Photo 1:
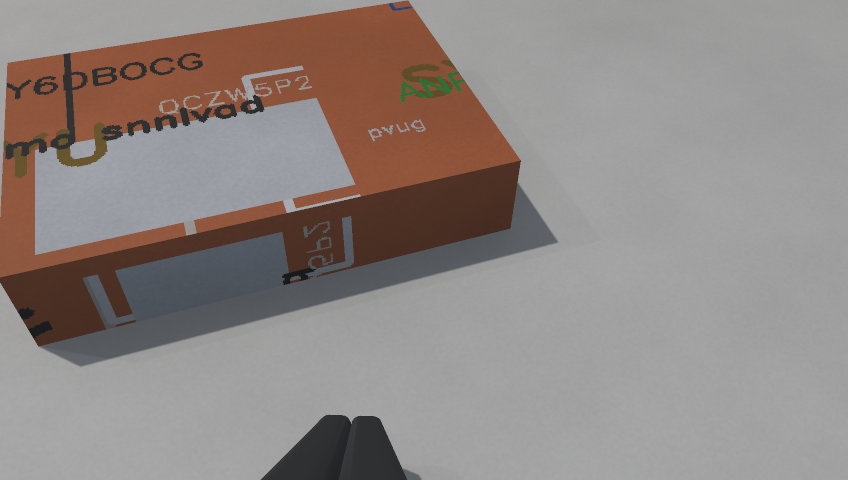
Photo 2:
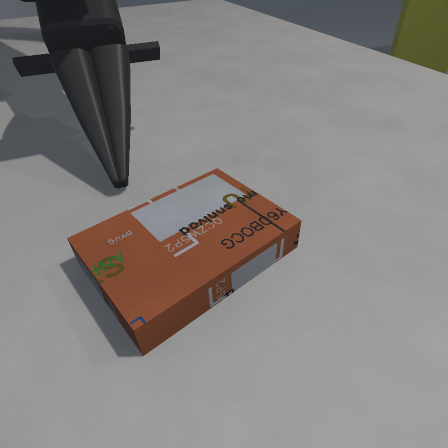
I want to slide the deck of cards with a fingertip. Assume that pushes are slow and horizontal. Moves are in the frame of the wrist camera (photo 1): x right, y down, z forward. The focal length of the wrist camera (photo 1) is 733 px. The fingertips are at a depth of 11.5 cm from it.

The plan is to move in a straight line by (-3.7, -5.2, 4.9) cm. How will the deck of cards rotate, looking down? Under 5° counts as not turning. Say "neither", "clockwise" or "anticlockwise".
clockwise

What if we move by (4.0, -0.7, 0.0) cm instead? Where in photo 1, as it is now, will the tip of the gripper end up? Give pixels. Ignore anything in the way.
(607, 404)

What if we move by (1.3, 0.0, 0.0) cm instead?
(432, 446)

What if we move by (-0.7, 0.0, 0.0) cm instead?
(309, 448)

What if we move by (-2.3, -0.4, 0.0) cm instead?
(201, 422)

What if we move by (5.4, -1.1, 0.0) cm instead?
(694, 377)
